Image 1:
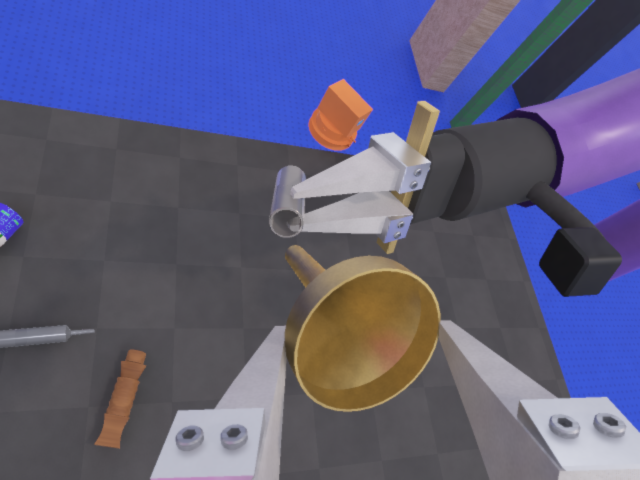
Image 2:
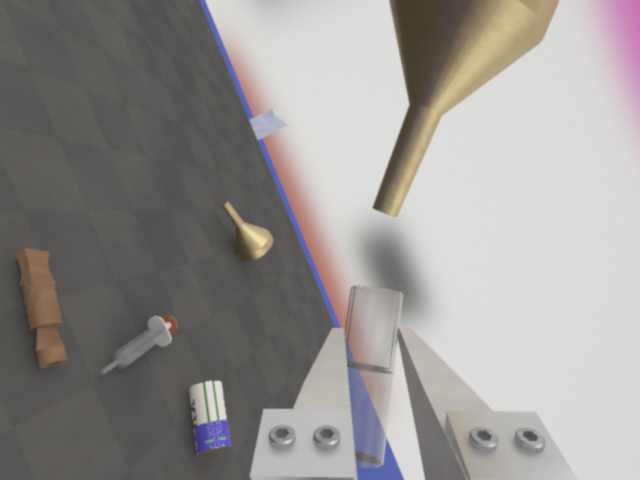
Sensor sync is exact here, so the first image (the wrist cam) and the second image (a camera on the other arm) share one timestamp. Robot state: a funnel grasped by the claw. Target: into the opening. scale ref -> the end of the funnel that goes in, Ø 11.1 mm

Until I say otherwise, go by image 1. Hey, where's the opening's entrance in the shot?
(286, 223)
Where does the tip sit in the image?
(294, 254)
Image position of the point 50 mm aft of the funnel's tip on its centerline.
(338, 305)
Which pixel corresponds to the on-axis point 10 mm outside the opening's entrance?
(285, 233)
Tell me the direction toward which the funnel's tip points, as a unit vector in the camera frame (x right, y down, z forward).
[-0.35, -0.33, 0.88]
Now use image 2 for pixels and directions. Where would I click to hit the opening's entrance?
(376, 289)
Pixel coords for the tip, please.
(384, 212)
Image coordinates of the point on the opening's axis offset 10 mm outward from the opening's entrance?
(380, 260)
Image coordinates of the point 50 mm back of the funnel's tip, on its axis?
(443, 64)
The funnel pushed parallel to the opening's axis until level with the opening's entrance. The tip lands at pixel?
(374, 288)
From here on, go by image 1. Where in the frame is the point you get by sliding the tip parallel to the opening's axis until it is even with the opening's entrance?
(296, 226)
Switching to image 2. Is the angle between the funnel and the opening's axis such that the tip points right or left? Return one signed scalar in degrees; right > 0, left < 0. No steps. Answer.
-14.4
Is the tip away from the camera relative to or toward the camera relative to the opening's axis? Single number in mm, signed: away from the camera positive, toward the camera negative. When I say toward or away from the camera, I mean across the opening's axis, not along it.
-5.2
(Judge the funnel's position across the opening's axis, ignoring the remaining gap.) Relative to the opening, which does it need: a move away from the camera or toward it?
away
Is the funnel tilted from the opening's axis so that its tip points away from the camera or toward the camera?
away
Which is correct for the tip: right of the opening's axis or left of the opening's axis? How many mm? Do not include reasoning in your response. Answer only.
left, 0.7 mm
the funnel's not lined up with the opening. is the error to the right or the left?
to the left
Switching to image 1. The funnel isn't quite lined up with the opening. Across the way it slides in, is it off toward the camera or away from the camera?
away
